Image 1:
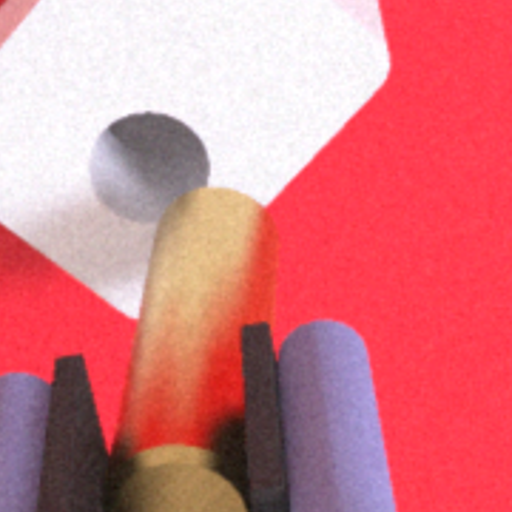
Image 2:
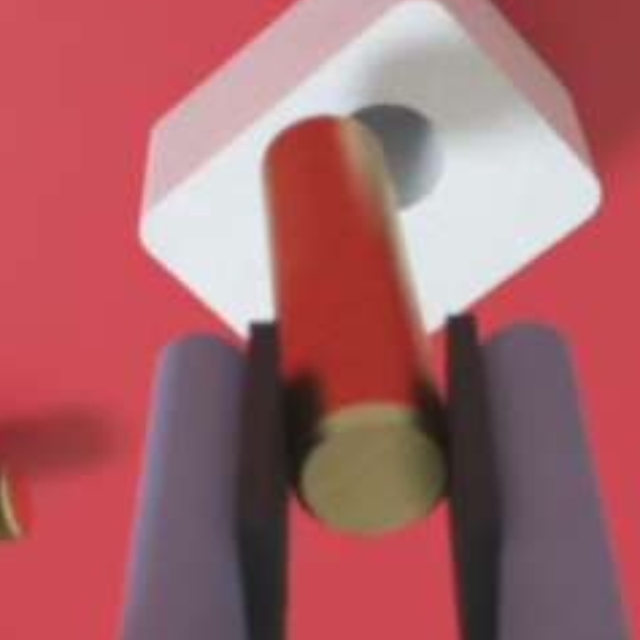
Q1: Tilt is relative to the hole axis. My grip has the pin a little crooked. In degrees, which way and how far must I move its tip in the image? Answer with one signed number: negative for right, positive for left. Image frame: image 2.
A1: -3.0°
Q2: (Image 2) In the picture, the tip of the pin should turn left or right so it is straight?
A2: right
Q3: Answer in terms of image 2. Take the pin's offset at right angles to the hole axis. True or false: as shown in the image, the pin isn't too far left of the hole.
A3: False
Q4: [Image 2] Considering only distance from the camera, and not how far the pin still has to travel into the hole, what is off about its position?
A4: It is too close to the camera
